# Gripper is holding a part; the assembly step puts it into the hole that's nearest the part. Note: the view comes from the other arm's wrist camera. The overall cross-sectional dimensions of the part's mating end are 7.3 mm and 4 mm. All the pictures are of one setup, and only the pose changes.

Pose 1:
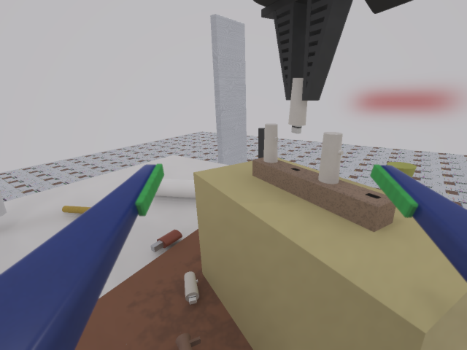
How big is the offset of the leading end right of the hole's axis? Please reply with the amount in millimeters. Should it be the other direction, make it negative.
-1.0
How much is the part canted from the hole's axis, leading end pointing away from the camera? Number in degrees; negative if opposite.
+1.8
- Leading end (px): [296, 132]
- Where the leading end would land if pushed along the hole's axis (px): [294, 168]
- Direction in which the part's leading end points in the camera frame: [0.01, 0.93, 0.36]

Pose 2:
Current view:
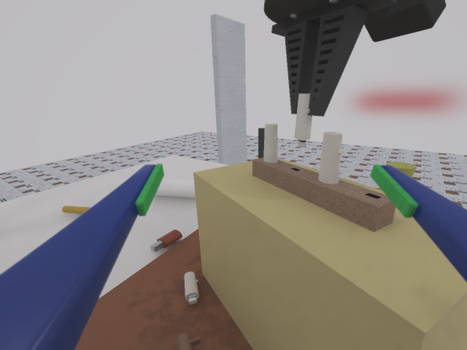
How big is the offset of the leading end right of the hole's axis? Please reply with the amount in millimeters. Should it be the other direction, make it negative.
+3.4
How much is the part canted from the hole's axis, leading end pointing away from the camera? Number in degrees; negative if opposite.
-0.5
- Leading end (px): [301, 146]
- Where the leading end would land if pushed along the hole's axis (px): [300, 168]
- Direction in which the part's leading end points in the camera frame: [0.00, 0.95, 0.32]

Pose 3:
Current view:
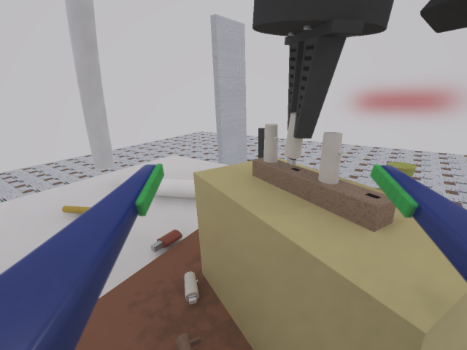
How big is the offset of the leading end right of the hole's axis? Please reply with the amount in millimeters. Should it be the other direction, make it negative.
-3.8
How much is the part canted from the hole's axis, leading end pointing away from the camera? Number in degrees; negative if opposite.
+4.7
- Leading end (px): [291, 163]
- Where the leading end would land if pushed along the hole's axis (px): [290, 168]
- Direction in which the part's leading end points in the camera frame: [-0.04, 0.91, 0.42]

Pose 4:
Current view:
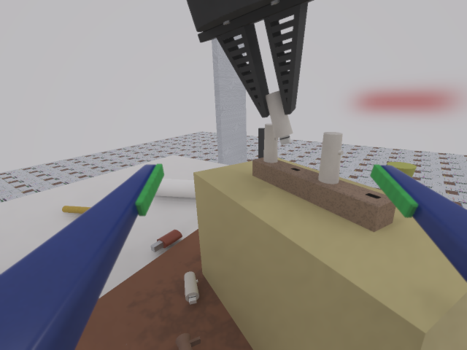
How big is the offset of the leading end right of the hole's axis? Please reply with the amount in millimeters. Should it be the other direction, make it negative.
-7.9
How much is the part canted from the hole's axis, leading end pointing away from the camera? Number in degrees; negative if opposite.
-5.0
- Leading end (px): [286, 143]
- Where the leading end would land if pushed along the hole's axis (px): [285, 169]
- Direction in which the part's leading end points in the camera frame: [0.29, 0.94, 0.17]

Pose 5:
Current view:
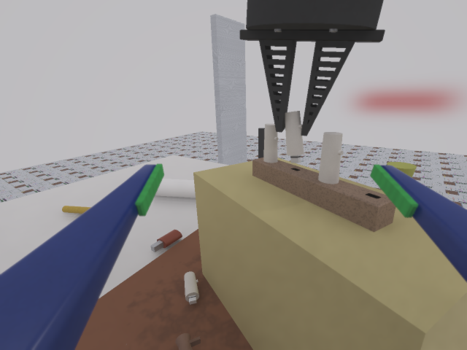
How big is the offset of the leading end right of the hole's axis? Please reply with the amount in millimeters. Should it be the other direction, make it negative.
0.0
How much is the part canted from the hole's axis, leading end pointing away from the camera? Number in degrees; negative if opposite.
-8.4
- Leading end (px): [295, 162]
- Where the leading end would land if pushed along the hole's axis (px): [295, 169]
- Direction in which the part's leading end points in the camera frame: [0.12, 0.98, 0.15]

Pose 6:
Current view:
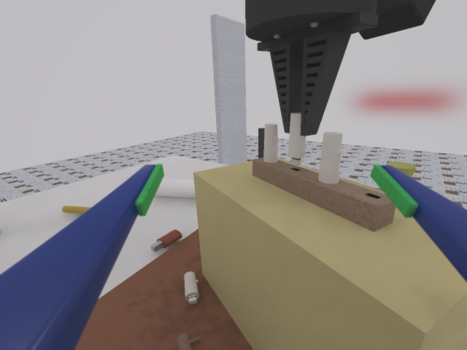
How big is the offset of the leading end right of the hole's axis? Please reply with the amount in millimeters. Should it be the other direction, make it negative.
0.0
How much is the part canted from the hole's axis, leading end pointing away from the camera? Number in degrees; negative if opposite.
0.0
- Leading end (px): [295, 164]
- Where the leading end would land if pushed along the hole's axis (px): [295, 169]
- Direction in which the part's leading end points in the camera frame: [0.03, 0.95, 0.32]

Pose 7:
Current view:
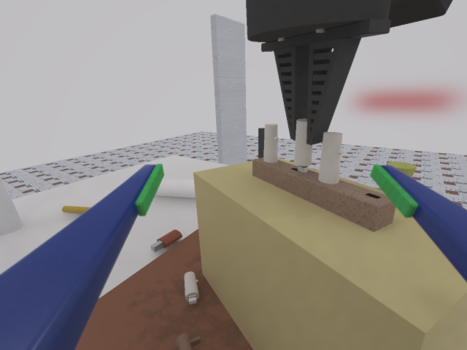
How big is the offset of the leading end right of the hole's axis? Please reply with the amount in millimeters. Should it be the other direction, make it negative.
+5.2
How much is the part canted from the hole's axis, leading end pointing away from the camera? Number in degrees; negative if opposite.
+4.8
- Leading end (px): [302, 171]
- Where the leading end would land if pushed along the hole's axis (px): [302, 171]
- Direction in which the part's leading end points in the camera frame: [0.07, 0.92, 0.39]

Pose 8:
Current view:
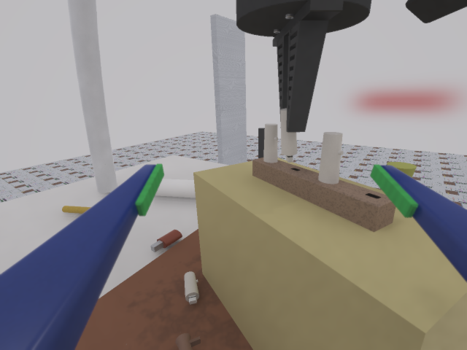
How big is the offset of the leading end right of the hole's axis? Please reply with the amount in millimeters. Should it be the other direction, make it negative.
-4.9
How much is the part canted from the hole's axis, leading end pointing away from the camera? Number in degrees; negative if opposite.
+3.8
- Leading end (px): [289, 161]
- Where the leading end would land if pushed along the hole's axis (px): [289, 171]
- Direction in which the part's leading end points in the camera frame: [0.12, 0.92, 0.37]
